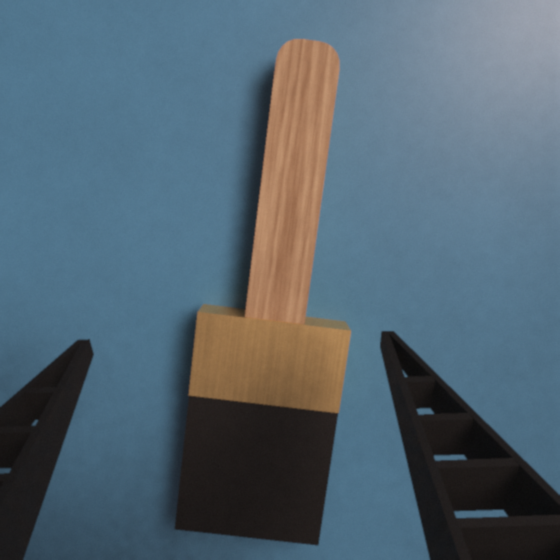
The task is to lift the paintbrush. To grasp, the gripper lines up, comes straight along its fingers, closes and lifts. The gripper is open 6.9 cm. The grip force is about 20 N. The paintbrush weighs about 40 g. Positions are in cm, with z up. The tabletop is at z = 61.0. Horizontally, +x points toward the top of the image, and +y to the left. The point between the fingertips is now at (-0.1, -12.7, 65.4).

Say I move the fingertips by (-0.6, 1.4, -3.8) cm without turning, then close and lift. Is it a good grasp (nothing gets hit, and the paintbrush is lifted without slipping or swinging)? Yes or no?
No
